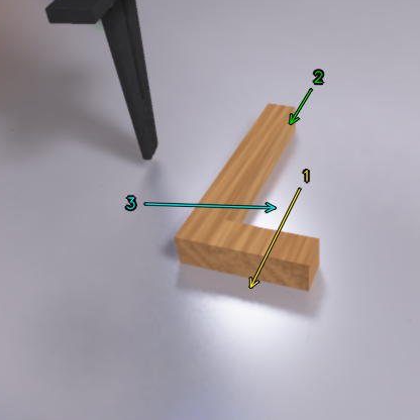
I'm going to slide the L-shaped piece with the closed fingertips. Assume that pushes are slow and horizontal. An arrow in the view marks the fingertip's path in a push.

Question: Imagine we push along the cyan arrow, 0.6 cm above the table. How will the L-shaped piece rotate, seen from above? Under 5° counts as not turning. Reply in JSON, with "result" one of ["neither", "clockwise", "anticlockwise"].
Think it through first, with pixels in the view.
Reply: The push goes from (145, 203) to (274, 207).
In the view, it goes mostly right.
The center of mass is at (249, 193).
The push's line passes below the center of mass.
Pushing right, below the center of mass, turns it counterclockwise.
Answer: {"result": "anticlockwise"}
